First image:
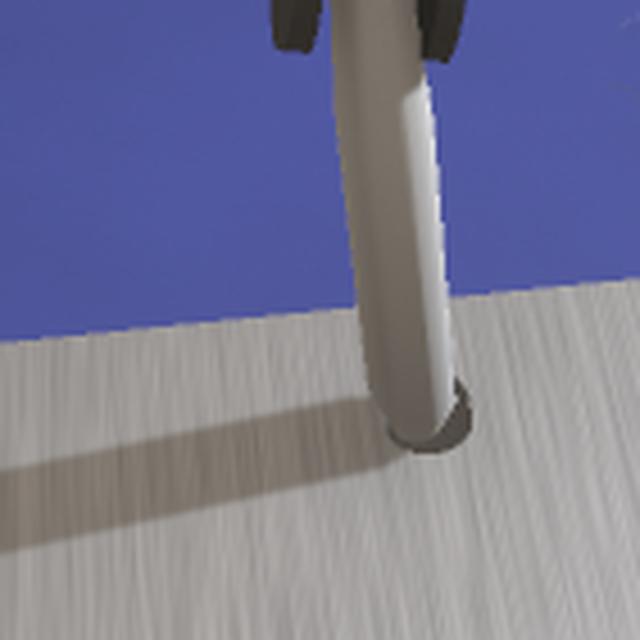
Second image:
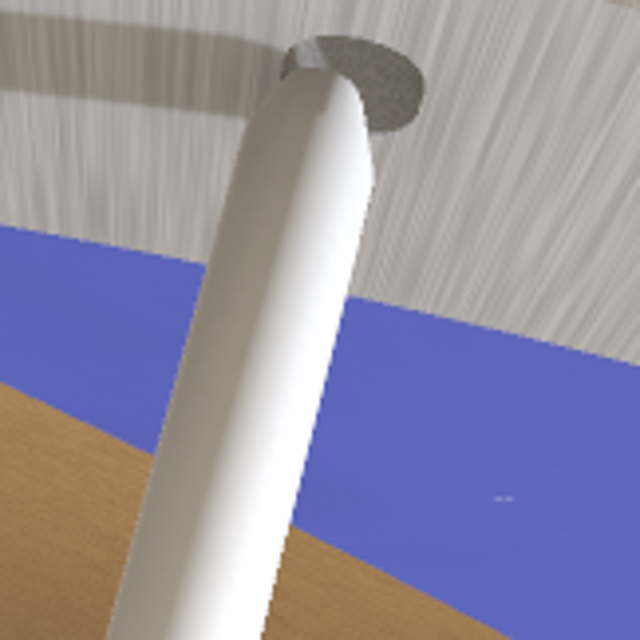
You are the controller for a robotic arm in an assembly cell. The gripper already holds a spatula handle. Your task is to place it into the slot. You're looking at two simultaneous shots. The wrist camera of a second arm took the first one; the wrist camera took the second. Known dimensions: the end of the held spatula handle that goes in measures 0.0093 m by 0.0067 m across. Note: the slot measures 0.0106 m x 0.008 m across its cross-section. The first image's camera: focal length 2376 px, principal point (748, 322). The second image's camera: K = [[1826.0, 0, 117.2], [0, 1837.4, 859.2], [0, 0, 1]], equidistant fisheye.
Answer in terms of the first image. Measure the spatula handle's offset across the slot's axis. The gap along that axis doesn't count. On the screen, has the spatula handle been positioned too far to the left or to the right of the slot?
It has been positioned too far to the left.
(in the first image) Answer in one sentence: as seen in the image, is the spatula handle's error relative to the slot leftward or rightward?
Its error is leftward.
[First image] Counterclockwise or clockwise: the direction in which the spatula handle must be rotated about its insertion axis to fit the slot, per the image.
clockwise
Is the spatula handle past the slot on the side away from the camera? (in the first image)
No
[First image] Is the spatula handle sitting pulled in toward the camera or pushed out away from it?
Pulled in toward the camera, 1.2 mm.
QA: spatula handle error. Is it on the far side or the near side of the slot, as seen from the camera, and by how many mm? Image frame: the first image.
Near side, 1.2 mm
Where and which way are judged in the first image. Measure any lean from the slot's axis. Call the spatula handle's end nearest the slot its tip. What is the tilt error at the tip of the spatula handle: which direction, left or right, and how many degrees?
Right, 2°
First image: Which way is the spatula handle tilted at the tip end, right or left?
Right
